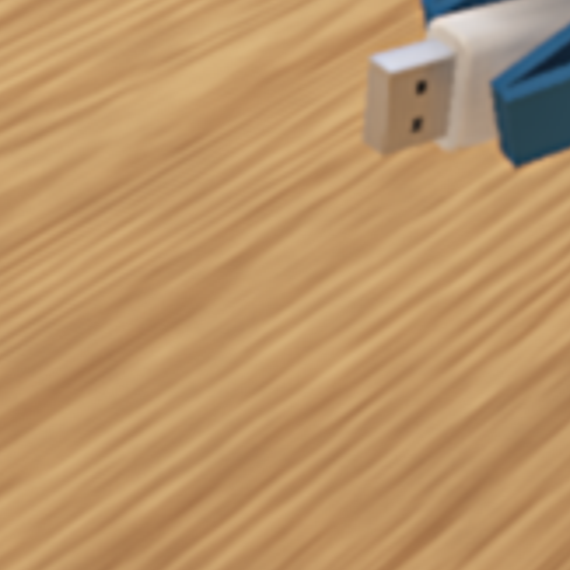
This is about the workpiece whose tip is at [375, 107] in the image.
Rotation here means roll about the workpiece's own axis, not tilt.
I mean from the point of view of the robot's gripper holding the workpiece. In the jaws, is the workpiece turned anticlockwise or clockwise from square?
clockwise
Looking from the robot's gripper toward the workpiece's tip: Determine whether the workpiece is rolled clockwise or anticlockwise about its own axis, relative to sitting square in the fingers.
clockwise
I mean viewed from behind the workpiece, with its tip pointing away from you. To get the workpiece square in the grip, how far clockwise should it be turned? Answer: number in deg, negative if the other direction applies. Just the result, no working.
-17
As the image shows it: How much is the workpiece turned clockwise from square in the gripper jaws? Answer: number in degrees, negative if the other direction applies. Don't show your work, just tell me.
-17
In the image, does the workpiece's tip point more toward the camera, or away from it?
toward
